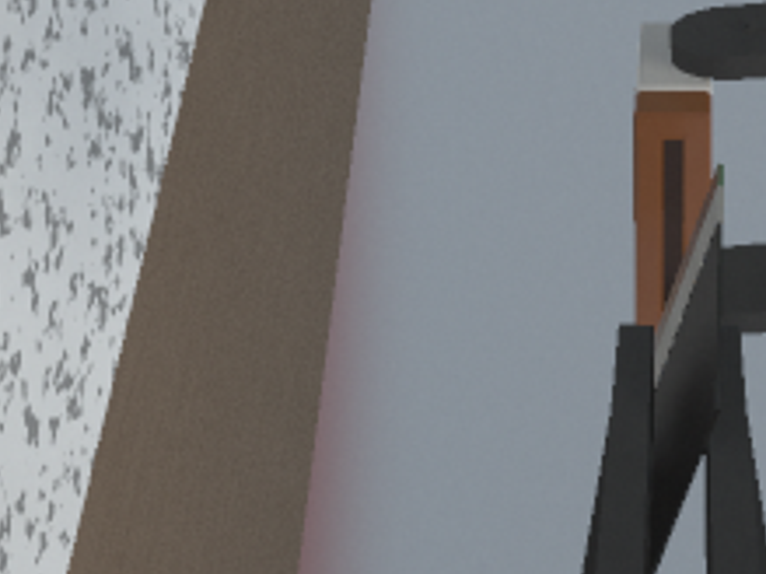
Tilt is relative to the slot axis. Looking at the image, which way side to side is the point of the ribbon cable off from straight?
Right

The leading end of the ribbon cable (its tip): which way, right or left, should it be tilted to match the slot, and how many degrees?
Left, 2°

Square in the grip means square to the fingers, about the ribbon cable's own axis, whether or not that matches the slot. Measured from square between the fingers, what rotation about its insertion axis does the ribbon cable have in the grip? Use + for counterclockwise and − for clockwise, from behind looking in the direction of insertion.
-17°

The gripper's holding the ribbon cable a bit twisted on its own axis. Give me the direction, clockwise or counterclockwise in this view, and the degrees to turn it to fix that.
Counterclockwise, 17°

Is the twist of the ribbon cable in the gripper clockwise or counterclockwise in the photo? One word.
clockwise

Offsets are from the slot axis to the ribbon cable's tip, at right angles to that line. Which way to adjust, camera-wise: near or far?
Far.

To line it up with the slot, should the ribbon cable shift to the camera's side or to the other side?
the other side

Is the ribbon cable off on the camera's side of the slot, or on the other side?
the camera's side

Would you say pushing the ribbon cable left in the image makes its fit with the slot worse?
No

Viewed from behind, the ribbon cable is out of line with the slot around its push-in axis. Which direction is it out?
Clockwise

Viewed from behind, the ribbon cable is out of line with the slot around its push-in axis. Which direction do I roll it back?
Counterclockwise
